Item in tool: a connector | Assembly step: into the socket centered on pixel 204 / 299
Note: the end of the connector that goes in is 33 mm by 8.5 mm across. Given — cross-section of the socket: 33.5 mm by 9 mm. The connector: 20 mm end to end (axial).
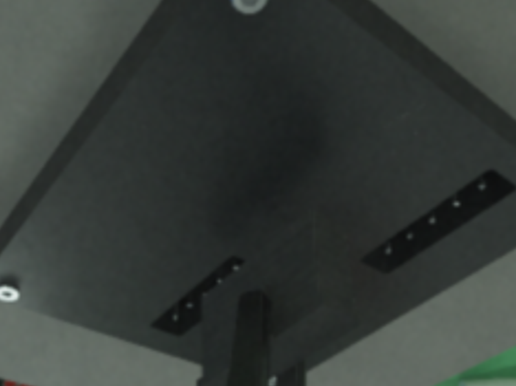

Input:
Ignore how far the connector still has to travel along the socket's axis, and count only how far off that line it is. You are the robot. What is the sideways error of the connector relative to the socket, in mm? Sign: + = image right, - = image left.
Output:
+13.4 mm
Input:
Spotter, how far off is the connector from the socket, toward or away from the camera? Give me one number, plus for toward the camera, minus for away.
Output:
+24.6 mm
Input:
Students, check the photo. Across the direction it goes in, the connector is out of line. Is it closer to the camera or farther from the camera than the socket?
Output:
Closer
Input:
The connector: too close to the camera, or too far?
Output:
Too close
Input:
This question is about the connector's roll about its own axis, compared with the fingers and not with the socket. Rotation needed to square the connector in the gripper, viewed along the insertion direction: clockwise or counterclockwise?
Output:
Clockwise
